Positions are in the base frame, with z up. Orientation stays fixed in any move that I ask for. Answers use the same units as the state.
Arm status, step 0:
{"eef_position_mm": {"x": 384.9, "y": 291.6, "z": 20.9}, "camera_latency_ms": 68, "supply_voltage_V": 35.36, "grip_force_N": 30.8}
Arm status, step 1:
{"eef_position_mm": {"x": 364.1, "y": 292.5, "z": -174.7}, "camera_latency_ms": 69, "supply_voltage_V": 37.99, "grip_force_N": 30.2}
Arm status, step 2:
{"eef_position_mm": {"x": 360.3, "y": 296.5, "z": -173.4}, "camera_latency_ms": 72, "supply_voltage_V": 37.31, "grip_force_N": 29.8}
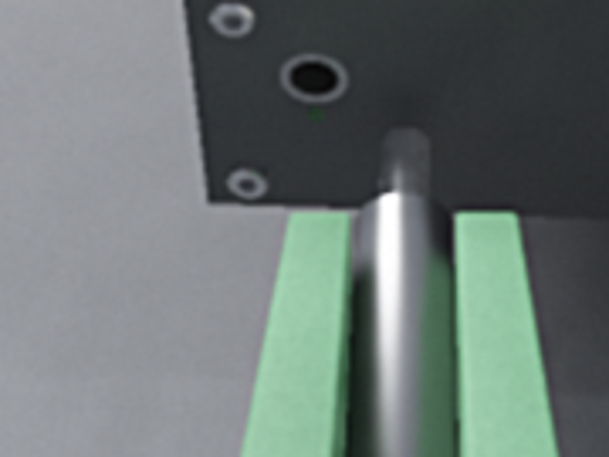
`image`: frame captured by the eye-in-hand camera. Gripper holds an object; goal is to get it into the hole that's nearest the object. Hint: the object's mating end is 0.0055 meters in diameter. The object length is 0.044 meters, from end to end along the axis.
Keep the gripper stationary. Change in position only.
{"x": 0.0, "y": 0.0, "z": 0.0}
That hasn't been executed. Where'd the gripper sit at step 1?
{"x": 364.1, "y": 292.5, "z": -174.7}
